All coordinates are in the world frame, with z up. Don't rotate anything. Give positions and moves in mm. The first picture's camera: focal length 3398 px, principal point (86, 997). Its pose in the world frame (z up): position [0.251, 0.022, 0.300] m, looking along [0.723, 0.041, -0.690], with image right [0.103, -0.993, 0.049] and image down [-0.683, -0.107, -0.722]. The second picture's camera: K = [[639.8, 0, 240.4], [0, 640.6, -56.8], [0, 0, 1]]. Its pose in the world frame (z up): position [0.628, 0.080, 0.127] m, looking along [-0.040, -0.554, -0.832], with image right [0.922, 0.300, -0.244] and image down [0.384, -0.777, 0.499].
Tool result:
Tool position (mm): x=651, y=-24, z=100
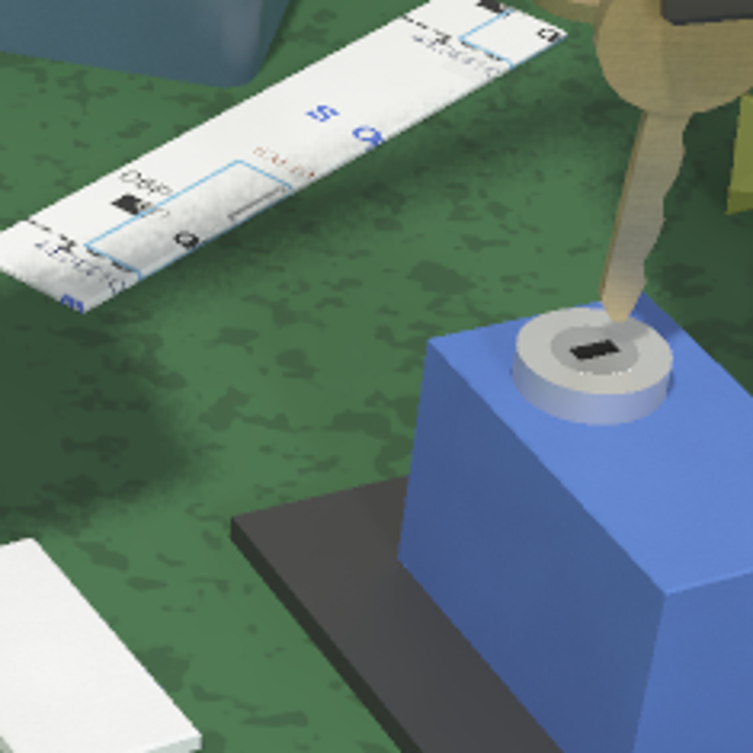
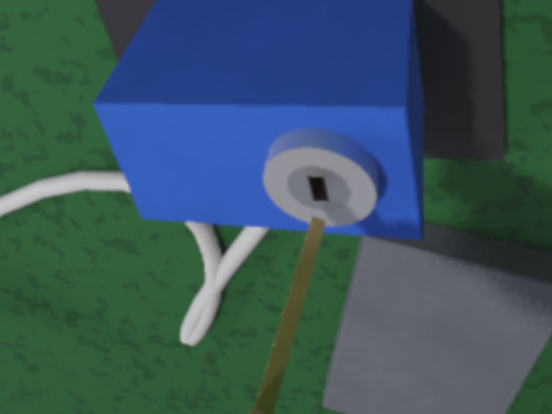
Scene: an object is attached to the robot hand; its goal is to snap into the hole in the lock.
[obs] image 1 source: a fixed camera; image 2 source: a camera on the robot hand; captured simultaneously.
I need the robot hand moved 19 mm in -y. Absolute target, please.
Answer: x=651, y=-43, z=100

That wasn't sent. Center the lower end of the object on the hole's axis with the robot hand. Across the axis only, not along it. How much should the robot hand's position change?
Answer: x=-2, y=2, z=0
